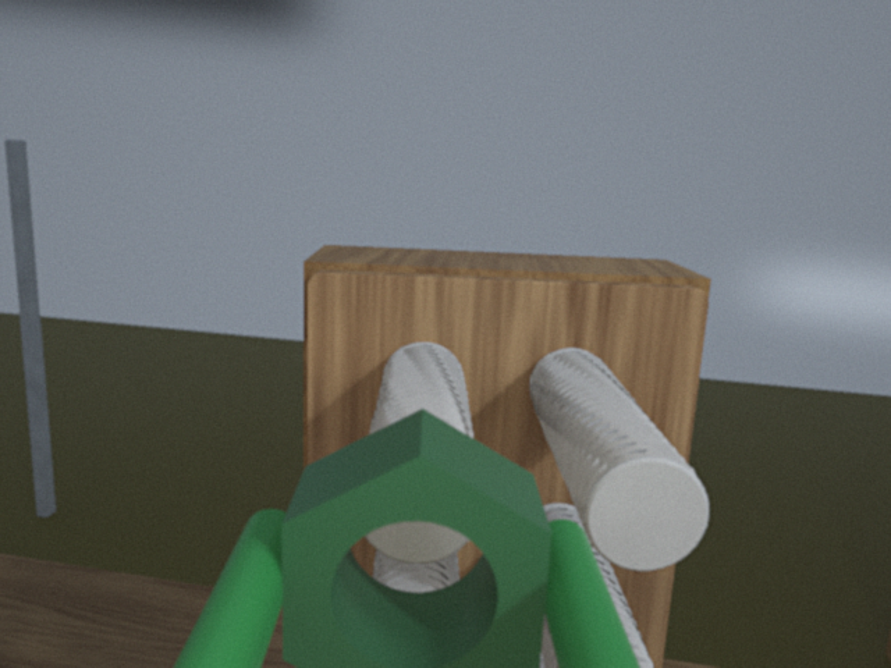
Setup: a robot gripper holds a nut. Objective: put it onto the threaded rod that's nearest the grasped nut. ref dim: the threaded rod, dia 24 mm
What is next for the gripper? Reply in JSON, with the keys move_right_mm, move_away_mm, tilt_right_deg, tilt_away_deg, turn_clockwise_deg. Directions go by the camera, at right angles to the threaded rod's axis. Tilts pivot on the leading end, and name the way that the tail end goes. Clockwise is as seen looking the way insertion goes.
{"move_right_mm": -0.1, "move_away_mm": 0.0, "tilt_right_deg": 0, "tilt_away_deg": 0, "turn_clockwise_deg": 0}
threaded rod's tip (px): (418, 509)
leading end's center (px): (417, 529)
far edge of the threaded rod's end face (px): (415, 562)
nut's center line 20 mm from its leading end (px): (414, 596)
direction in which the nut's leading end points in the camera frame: [-0.01, -0.24, 0.97]
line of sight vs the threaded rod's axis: 27 degrees
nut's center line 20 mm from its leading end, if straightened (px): (414, 595)
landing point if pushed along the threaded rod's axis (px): (418, 508)
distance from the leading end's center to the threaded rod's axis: 0 mm
